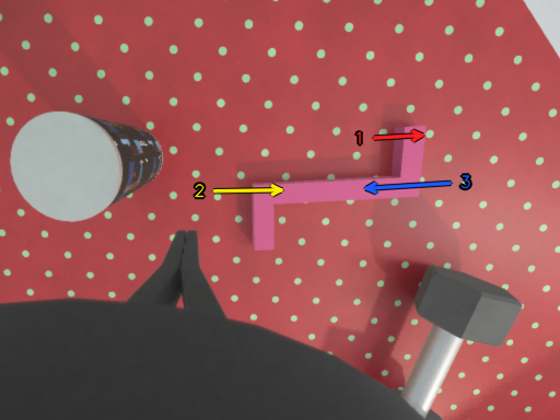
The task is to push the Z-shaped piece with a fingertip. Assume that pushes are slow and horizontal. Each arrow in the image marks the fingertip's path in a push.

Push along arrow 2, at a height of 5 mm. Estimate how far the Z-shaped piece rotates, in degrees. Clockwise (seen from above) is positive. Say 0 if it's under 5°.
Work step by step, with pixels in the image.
The push goes from (214, 191) to (281, 190).
In the image, it goes mostly right.
The center of mass is at (333, 189).
The push's line passes through the center of mass.
Pushing right, through the center of mass, slides it with almost no turn.
Answer: 0
